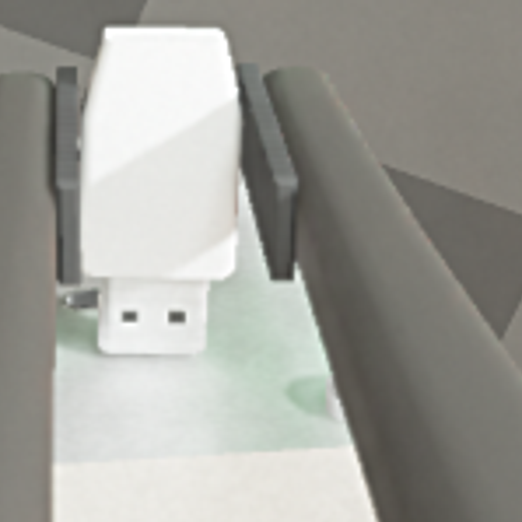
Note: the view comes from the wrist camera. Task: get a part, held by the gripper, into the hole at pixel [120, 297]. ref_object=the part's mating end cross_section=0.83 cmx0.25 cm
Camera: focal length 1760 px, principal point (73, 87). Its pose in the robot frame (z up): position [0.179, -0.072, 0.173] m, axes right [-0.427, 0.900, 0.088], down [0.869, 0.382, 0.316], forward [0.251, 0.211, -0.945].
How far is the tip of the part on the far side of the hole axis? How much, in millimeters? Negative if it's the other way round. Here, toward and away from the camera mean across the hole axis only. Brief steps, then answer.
Tip at (150, 348), hole at (120, 297)
Gap along the axis ≈ 0.3 mm
Pushed straight in, it lands at (150, 352)
Its miss has a component of 54.6 px nearer to the camera
Scale that way ≈ 5.57 px/mm
Offset = 54.6 / 5.57 = 9.8 mm
Answer: -9.8
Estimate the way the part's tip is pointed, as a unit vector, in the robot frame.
[0.92, 0.40, 0.01]
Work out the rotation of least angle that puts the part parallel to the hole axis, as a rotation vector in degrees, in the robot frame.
[0, 1, 3]
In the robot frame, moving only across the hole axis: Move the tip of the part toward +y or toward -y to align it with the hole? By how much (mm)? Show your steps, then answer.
Move to the right ≈ -2.4 mm, along [-0.44, 0.89, 0.12]
Move further from the camera ≈ 9.8 mm, along [-0.05, 0.11, -0.99]
y: -2.4 × 0.89 + 9.8 × 0.11 = -1.1 mm
Answer: 1.1 mm -y
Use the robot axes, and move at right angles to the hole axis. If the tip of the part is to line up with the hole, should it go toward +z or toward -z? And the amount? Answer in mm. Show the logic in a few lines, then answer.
Move to the right ≈ -2.4 mm, along [-0.44, 0.89, 0.12]
Move further from the camera ≈ 9.8 mm, along [-0.05, 0.11, -0.99]
z: -2.4 × 0.12 + 9.8 × -0.99 = -10.0 mm
Answer: 10.0 mm -z
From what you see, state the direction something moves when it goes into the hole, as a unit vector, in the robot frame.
[0.90, 0.44, 0.00]
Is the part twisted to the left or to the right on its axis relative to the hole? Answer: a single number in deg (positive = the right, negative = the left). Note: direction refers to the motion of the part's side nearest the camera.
-5
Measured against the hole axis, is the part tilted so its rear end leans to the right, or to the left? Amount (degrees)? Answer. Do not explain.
3 degrees right
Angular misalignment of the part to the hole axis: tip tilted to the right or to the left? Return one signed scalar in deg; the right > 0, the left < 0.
-3
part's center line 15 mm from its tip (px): (158, 167)
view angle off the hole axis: 65 degrees
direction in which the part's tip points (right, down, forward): [-0.03, 0.95, 0.30]
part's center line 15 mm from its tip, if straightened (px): (149, 167)
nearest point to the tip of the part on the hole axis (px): (120, 294)
